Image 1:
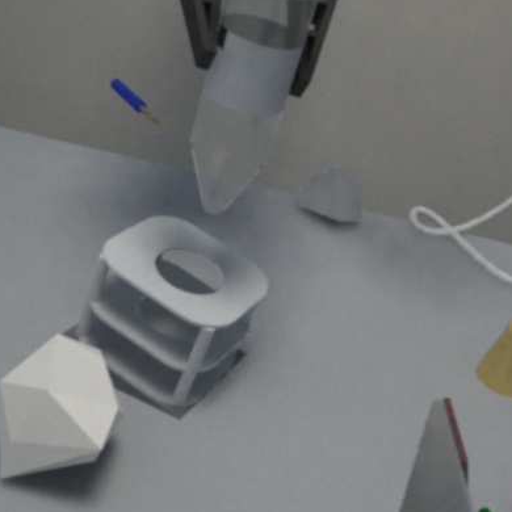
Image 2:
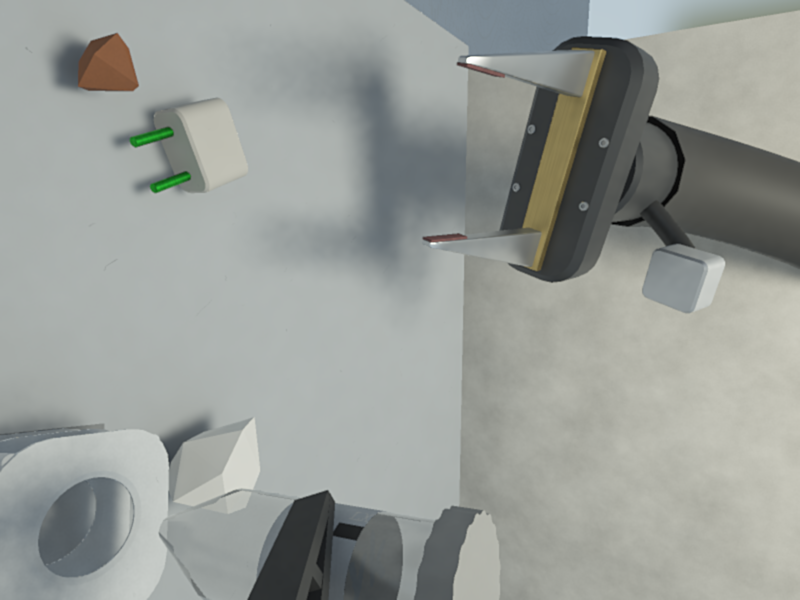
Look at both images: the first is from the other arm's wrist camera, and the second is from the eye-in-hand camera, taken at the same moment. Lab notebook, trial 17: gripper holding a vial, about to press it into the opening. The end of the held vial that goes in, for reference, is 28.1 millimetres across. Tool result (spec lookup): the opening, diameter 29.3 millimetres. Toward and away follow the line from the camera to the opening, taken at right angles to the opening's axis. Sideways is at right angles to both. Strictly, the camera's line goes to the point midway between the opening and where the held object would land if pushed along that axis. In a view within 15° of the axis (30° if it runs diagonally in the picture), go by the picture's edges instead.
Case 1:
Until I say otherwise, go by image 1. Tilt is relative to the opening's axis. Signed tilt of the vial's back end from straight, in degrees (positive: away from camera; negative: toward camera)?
-2°
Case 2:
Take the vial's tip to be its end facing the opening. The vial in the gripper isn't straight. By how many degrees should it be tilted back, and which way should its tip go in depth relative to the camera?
2°, tip toward the camera
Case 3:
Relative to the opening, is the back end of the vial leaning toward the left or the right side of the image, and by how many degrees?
Toward the left side, 5 degrees
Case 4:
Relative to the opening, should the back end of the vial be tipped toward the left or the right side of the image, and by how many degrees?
Toward the right side, 5 degrees
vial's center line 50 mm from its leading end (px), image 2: (305,560)
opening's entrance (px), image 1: (191,269)
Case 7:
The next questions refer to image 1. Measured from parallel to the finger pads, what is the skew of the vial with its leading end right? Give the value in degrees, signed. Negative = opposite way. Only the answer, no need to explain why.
5
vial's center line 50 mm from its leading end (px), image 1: (246,87)
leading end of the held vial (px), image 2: (169,528)
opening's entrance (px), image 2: (91,525)
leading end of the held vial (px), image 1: (212,209)
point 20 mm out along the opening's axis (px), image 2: (129,532)
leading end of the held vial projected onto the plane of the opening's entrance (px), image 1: (187,274)
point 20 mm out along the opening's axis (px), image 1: (206,229)
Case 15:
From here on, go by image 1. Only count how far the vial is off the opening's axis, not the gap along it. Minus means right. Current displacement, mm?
1 mm
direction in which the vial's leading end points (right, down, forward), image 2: [-0.90, 0.05, 0.44]
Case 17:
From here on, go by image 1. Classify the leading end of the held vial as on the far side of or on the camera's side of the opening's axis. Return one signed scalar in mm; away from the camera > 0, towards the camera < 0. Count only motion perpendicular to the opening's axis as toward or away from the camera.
-5
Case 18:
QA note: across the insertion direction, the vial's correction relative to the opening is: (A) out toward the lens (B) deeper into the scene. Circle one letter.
B
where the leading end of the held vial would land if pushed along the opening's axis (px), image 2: (107,517)
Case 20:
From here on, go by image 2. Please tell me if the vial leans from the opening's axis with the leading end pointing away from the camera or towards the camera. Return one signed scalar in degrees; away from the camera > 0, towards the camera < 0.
-4
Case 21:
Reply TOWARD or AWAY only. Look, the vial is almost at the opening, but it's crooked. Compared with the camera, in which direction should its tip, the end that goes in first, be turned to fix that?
AWAY
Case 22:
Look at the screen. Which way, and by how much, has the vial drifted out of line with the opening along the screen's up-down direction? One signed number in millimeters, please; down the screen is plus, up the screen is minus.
-3 mm
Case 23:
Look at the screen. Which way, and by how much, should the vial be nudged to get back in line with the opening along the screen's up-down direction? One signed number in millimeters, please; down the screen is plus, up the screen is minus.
+3 mm
